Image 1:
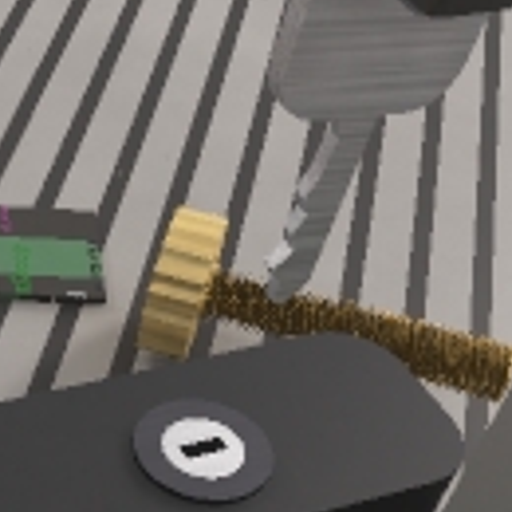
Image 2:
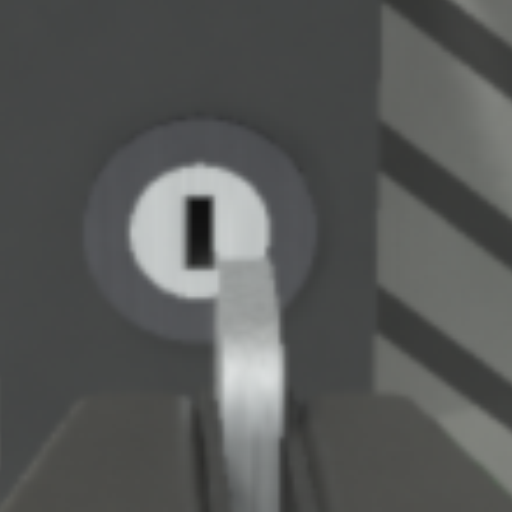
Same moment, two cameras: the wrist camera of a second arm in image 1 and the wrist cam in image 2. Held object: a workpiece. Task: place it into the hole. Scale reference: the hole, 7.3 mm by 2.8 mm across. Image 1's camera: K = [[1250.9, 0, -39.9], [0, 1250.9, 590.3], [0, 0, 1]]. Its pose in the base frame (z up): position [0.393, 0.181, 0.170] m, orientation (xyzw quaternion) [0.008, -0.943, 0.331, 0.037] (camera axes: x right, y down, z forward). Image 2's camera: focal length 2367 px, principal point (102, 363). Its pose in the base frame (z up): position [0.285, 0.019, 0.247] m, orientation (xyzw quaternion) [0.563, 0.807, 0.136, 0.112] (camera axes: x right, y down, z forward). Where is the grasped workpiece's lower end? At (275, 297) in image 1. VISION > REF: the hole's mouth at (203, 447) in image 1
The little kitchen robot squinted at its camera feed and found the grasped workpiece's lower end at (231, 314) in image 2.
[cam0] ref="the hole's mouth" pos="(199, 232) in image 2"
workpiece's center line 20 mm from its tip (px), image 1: (329, 163)
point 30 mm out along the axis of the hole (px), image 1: (253, 289)
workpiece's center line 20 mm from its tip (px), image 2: (237, 386)
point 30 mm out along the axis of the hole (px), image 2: (204, 341)
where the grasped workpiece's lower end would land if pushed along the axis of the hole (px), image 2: (223, 208)
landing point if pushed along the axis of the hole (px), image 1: (223, 454)
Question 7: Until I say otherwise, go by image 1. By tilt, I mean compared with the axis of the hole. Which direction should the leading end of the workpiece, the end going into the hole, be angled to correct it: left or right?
right
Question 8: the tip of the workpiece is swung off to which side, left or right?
left
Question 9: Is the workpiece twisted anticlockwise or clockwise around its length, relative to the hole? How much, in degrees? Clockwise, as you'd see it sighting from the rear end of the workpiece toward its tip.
clockwise, 1°
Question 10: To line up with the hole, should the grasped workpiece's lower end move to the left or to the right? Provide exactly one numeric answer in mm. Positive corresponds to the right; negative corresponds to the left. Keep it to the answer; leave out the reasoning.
-3
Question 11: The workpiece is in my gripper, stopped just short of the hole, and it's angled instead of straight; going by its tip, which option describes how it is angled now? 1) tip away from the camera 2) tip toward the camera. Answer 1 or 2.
2
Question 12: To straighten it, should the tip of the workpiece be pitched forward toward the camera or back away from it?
The tip should be pitched back away from the camera.
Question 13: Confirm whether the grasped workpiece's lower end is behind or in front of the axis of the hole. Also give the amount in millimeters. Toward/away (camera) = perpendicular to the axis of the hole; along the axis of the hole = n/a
0 mm
